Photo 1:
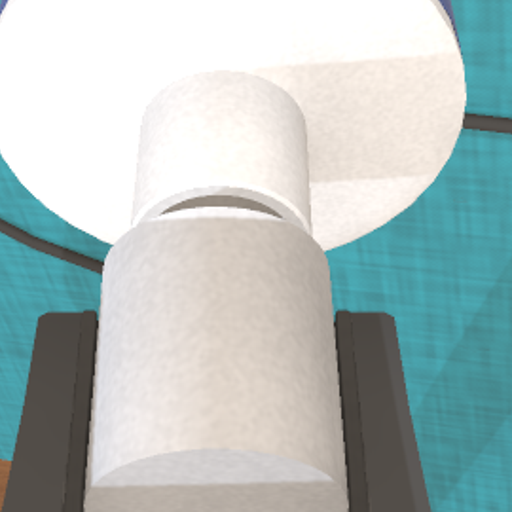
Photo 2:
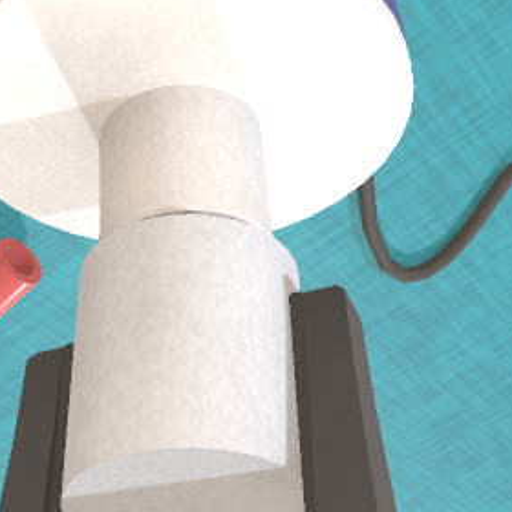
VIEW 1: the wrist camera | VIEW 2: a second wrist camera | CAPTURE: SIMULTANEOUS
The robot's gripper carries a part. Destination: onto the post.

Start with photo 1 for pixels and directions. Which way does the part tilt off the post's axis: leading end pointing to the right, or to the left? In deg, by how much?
1.3 degrees left
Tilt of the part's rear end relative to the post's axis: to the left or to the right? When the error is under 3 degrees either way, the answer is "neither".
neither
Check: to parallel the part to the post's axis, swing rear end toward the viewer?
Yes
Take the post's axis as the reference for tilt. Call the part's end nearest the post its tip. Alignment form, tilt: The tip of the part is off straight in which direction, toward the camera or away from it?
The tip is off straight by 4.0° toward the camera.
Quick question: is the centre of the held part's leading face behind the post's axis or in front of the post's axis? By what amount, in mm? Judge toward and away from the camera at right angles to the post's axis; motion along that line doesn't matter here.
0.8 mm behind
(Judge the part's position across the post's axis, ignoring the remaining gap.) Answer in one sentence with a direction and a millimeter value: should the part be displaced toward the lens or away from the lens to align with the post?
It should be displaced 0.8 mm toward the lens.
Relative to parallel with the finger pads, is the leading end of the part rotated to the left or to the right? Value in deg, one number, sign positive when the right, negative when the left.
0.0
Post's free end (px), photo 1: (220, 245)
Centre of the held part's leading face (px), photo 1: (216, 273)
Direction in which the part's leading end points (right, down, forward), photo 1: [0.00, -0.71, 0.71]
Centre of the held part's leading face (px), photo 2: (189, 279)
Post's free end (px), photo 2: (187, 258)
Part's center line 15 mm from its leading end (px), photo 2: (189, 408)
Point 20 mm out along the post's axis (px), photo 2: (196, 434)
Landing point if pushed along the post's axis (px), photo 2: (187, 254)
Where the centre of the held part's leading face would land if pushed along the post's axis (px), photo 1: (216, 250)
